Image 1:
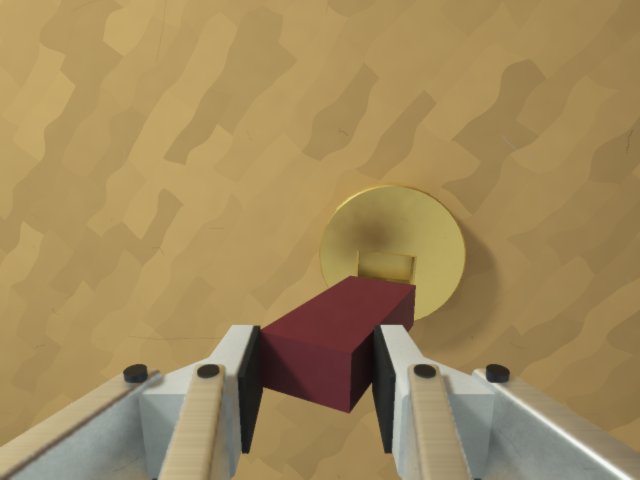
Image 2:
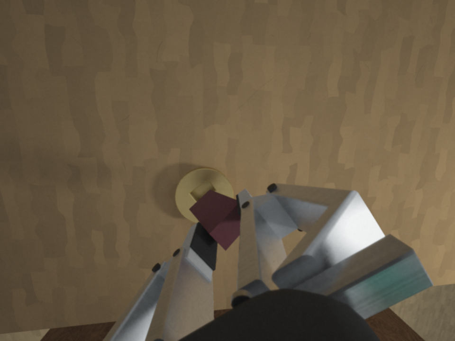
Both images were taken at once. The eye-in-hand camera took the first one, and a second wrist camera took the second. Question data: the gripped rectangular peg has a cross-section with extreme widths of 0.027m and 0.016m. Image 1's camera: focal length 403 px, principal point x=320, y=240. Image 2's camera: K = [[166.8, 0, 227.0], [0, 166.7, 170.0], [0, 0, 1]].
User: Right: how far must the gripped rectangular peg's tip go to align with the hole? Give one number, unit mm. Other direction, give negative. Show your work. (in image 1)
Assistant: Leading end at x=380, y=299, hole at x=385, y=270
Gap along the axis ≈ 42.8 mm
Pushed straight in, it lands at x=380, y=268
Its miss has a component of 4.6 px left
Scale that way ≈ 2.02 px/mm
Offset = 4.6 / 2.02 = 2.3 mm
Answer: 2.3
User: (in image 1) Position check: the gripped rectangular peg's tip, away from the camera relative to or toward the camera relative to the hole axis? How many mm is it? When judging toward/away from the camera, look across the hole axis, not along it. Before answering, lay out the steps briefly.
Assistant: Image 1: leading end at x=380, y=299, hole at x=385, y=270
Image 2: leading end at x=204, y=204, hole at x=202, y=192
Let g be the gap along the axis, d the offset away from image 1's camera, and s the offset to the right in image 1
s ≈ -2.3 mm
In image 1 it looks 11.3 mm out along the axis: 0.3 g + 0.95 d + 0.02 s = 11.3
In image 2 it looks 12.4 mm out along the axis: 0.3 g - 0.66 d + 0.69 s = 12.4
Solving: g = 43.0 mm, d = -1.6 mm
Answer: toward, 1.6 mm
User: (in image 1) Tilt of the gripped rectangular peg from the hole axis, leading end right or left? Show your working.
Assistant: Leading end at x=380, y=299
50 mm back along its center line: x=326, y=348
If it were straight, that would be at x=381, y=365
The difference has a component of 55.2 px left
At about 3.52 px/mm, that's 55.2 / 3.52 = 15.7 mm
Its back end leans asin(15.7 / 50) = 18° that way, so its leading end points right
Answer: right
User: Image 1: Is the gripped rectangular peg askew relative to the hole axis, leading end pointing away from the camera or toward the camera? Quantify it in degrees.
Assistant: away, 4°
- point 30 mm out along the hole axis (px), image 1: x=386, y=291
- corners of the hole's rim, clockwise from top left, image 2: x=189, y=193, x=207, y=180, x=215, y=190, x=197, y=203
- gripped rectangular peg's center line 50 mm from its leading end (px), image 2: x=224, y=219
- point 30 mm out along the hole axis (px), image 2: x=202, y=200
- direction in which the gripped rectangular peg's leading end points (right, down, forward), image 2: [-0.40, -0.01, 0.92]
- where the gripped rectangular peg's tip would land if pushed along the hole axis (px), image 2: x=205, y=191
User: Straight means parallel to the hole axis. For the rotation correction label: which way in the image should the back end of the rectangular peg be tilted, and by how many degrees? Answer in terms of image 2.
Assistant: Left, 16°
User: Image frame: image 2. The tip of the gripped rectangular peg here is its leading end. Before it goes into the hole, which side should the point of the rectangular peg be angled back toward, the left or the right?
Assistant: It should be angled back toward the right.
